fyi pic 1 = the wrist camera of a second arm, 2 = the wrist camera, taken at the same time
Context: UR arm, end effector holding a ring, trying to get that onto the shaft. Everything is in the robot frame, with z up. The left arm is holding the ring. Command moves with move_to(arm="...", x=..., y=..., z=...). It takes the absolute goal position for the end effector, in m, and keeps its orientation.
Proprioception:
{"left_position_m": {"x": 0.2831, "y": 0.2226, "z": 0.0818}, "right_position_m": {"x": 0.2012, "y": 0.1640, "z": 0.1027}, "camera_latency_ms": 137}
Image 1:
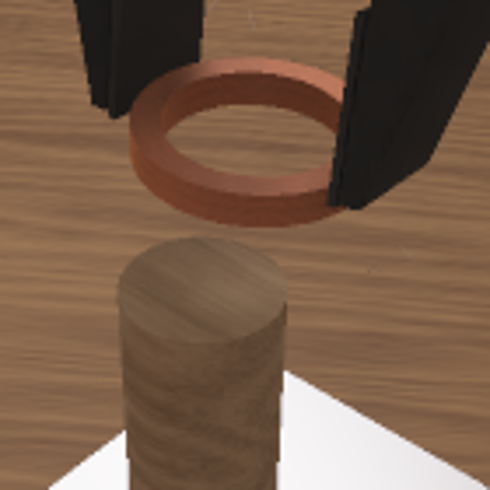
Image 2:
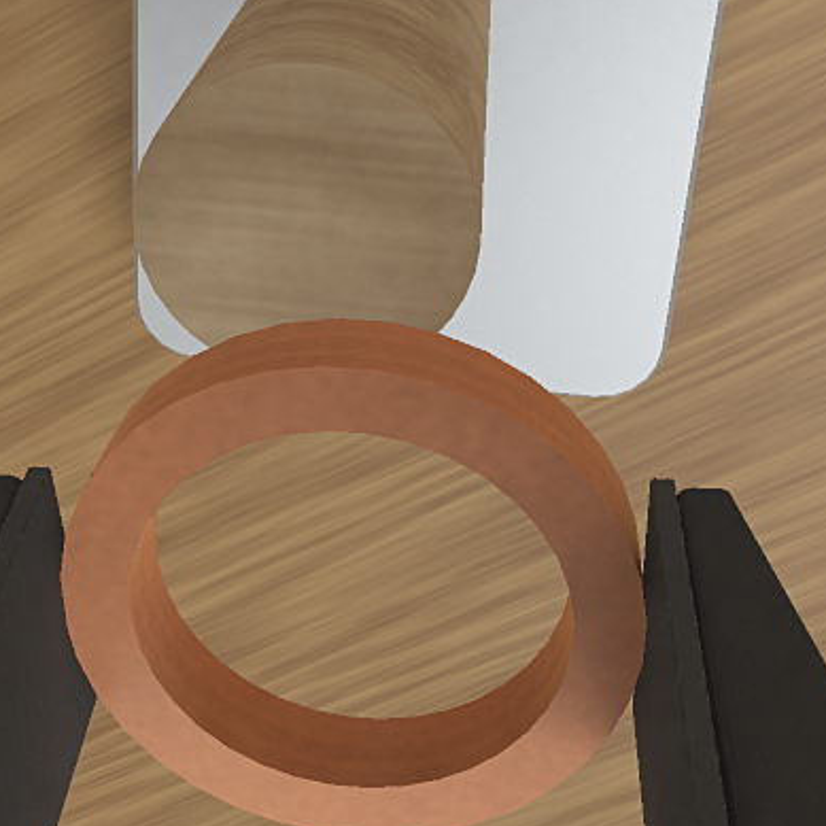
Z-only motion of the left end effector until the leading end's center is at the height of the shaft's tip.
move_to(arm="left", x=0.2831, y=0.2226, z=0.0730)

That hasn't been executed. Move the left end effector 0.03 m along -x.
move_to(arm="left", x=0.2531, y=0.2226, z=0.0818)

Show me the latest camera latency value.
137 ms
